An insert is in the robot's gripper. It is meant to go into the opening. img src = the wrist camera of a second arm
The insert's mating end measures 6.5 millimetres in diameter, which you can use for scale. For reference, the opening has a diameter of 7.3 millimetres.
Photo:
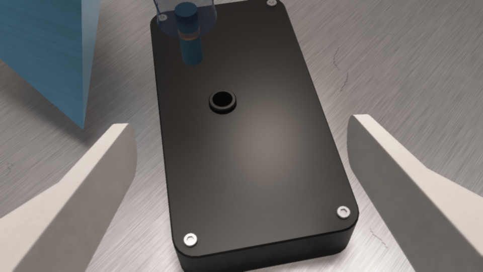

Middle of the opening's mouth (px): (222, 99)
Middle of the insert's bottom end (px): (192, 58)
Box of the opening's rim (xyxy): [212, 91, 232, 106]
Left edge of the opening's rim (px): (212, 100)
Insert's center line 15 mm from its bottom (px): (187, 21)
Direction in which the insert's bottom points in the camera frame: [0.02, 0.58, 0.81]
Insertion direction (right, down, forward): [0.02, 0.58, 0.81]
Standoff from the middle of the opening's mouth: 22 mm
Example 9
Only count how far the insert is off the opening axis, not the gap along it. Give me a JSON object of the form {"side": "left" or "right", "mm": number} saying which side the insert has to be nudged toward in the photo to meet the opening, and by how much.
{"side": "right", "mm": 8}
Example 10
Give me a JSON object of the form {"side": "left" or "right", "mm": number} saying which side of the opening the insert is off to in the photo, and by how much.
{"side": "left", "mm": 8}
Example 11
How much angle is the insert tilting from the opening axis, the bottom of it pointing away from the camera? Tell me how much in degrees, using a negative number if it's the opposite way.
0
